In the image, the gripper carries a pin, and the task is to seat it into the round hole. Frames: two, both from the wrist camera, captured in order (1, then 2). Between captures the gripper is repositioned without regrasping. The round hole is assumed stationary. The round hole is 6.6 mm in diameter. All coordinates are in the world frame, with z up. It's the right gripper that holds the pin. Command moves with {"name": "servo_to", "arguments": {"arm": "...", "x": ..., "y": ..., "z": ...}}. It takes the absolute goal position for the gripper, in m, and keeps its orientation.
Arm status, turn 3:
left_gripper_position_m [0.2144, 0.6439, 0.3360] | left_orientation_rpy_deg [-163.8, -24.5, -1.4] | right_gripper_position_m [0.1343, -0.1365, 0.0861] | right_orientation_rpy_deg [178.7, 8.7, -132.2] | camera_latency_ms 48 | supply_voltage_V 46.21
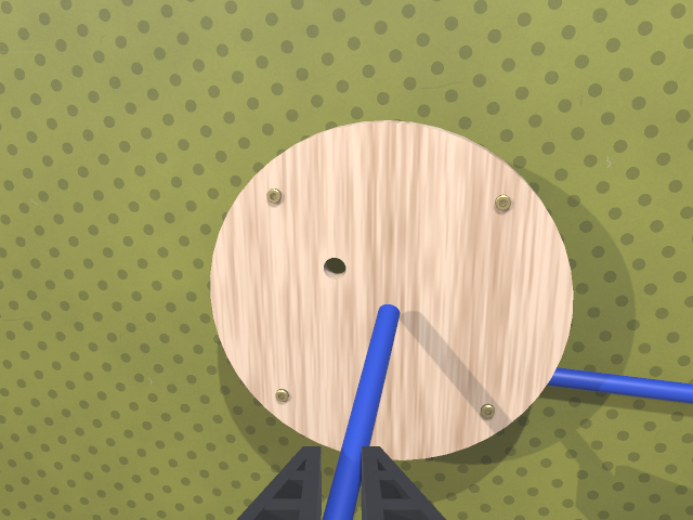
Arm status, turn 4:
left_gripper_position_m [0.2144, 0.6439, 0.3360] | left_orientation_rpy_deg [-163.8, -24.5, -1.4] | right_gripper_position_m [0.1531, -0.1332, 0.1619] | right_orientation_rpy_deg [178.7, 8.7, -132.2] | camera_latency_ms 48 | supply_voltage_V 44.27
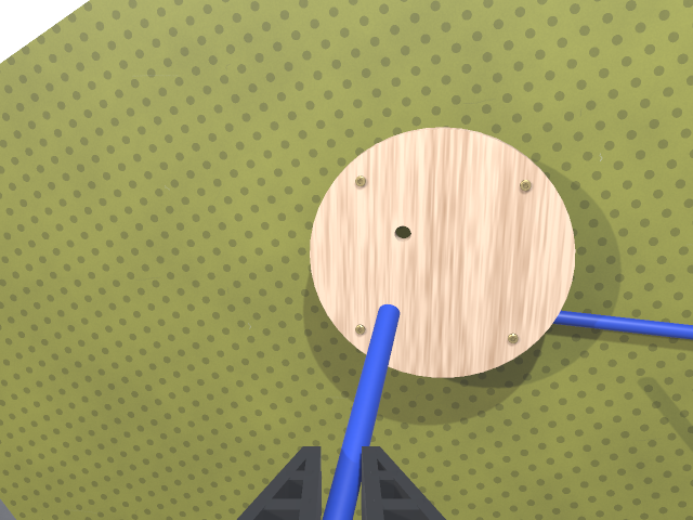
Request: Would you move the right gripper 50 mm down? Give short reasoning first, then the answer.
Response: Now at [0.1531, -0.1332, 0.1619]
Move by [0.0000, 0.0000, -0.0500]
x: 0.1531 + 0.0000 = 0.1531
y: -0.1332 + 0.0000 = -0.1332
z: 0.1619 - 0.0500 = 0.1119
Final answer: {"name": "servo_to", "arguments": {"arm": "right", "x": 0.1531, "y": -0.1332, "z": 0.1119}}
